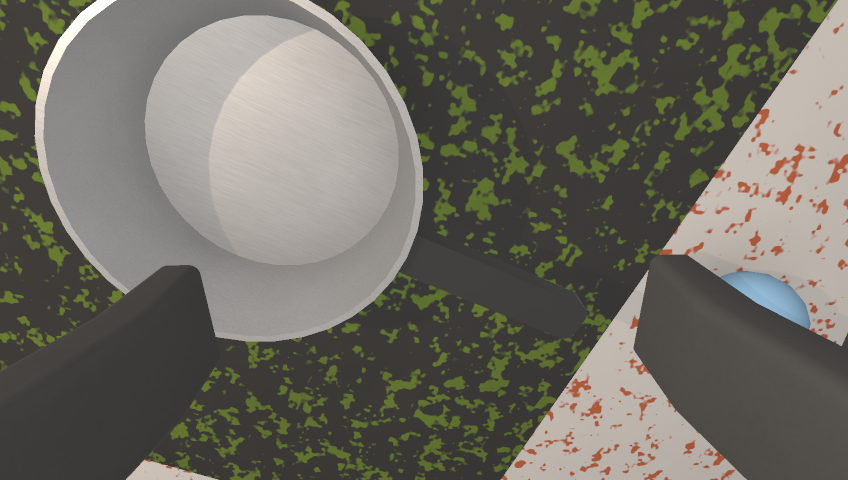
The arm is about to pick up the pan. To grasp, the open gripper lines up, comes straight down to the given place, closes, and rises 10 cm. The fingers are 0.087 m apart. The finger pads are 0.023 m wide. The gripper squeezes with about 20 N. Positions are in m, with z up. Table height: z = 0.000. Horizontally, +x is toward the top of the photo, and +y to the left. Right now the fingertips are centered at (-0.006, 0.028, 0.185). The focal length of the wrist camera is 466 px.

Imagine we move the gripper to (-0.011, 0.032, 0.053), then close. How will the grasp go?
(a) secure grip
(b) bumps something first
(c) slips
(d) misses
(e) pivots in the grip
e

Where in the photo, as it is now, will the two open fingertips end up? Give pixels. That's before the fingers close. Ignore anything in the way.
(321, 167) and (508, 163)

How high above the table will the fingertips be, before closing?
0.053 m

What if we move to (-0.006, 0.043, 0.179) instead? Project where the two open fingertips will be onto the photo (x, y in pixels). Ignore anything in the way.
(155, 301) and (562, 292)

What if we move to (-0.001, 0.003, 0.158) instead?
(352, 237) and (698, 229)

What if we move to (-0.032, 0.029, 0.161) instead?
(261, 348) and (582, 341)

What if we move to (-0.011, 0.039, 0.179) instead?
(178, 316) and (575, 308)

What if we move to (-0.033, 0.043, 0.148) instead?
(227, 325) and (519, 319)

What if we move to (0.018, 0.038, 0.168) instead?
(176, 173) and (580, 164)

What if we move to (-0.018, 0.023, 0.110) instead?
(317, 228) and (559, 223)
